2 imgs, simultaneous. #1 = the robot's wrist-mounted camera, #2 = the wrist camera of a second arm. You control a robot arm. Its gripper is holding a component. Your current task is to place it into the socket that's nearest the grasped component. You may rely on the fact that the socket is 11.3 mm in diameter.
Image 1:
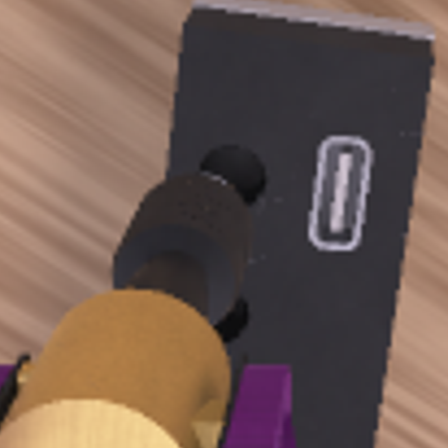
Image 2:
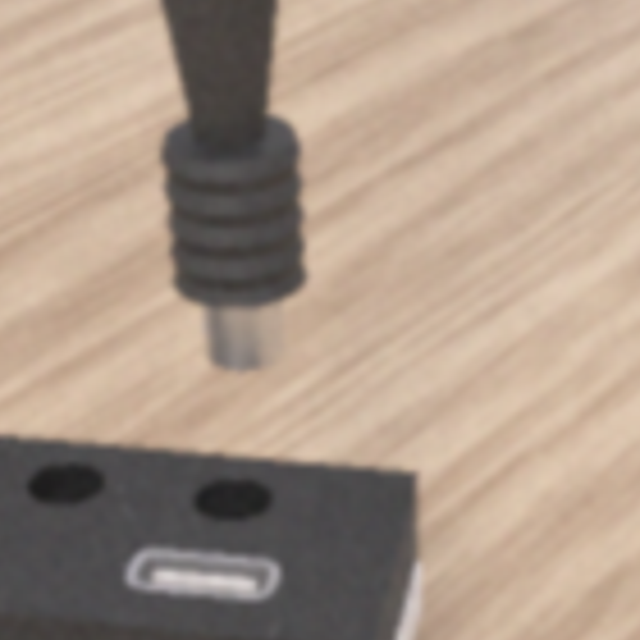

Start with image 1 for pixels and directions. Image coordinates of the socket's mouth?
(231, 179)
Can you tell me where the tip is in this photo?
(203, 206)
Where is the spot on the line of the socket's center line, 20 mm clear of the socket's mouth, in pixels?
(218, 219)
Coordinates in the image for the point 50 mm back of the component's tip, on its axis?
(147, 350)
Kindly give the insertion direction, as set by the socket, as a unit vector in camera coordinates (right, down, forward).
[-0.02, -0.25, 0.97]
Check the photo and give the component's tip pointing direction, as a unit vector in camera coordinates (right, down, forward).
[0.00, -0.26, 0.96]
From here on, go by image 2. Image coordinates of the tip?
(245, 352)
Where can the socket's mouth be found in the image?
(233, 497)
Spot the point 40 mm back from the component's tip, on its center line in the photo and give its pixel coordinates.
(223, 43)
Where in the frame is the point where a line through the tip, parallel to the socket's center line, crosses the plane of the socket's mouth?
(253, 490)
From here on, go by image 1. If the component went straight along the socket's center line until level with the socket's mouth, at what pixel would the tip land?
(219, 163)
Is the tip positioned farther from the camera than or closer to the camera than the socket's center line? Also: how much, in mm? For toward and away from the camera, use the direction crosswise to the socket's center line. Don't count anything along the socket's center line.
closer, 1.9 mm
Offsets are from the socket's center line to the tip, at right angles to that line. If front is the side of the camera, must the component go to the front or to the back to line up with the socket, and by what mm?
To the back, 1.9 mm.
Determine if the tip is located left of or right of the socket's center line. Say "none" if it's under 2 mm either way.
left
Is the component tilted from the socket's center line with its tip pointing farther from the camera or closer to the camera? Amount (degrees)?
closer, 1 degree
